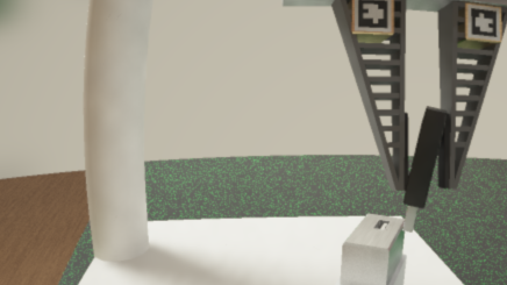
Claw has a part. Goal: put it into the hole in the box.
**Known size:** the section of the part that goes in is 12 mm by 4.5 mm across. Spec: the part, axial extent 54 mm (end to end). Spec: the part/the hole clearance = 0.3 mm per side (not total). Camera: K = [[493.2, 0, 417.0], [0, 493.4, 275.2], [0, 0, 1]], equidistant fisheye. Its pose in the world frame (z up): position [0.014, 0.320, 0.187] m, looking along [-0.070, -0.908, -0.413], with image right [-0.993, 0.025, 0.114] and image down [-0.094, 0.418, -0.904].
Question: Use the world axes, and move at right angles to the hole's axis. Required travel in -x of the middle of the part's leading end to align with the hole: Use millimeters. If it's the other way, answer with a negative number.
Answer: -11.8
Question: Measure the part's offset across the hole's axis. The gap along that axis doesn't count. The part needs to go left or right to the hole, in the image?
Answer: Left
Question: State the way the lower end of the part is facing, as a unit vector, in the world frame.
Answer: [0.11, -0.01, -0.99]
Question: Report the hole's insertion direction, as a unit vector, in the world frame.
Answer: [0.00, 0.00, -1.00]
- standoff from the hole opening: 0.3 mm
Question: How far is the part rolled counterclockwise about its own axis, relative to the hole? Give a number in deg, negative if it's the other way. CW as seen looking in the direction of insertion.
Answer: 6
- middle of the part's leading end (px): (408,227)
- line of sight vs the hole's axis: 71°
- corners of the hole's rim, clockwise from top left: (379,219), (390,221), (384,229), (373,228)
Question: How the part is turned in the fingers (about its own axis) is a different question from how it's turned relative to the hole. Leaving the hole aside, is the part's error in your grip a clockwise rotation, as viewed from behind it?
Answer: Yes
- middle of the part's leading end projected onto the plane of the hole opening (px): (408,228)
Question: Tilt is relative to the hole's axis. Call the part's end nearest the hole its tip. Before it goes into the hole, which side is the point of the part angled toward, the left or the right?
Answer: It's angled toward the left.
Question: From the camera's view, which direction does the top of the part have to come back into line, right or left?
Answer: Left
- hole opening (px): (381,224)
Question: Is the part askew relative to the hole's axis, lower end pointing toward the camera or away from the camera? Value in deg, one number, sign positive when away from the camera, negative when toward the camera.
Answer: 1
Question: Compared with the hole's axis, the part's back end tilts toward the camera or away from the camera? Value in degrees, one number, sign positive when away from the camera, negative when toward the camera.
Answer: -1
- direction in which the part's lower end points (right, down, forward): [-0.22, 0.88, 0.41]
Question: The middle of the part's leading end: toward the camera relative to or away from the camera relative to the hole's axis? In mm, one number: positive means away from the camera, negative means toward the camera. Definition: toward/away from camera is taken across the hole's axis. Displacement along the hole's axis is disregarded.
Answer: -1.2
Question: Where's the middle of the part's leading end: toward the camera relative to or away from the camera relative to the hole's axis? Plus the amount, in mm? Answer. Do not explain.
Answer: 1.2 mm toward
